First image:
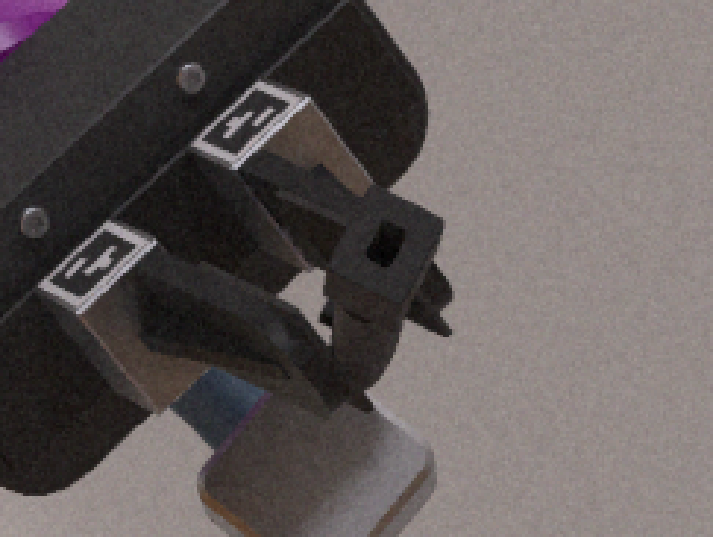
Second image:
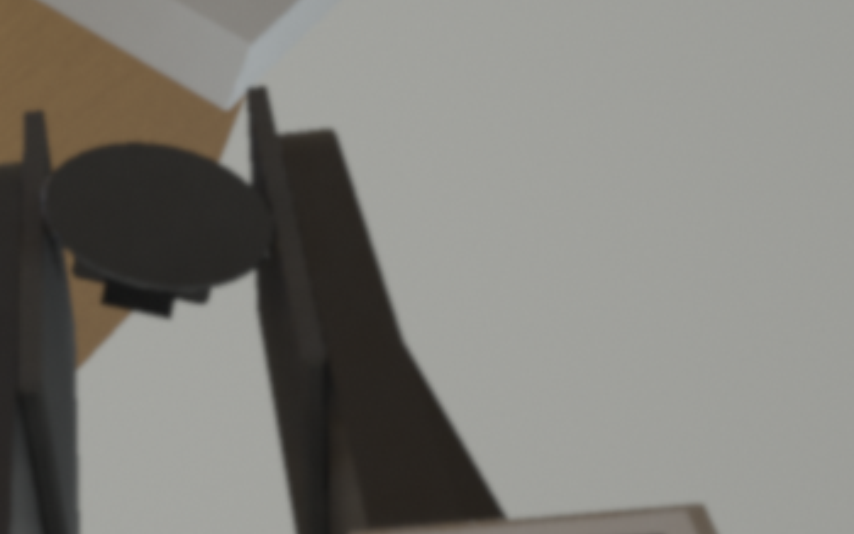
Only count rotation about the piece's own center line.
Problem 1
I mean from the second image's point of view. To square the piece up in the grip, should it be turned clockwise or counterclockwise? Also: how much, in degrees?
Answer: 18 degrees counterclockwise
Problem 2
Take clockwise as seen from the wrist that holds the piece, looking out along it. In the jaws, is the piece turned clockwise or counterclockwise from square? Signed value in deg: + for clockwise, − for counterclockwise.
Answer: 18
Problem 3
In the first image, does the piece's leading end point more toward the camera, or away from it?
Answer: toward
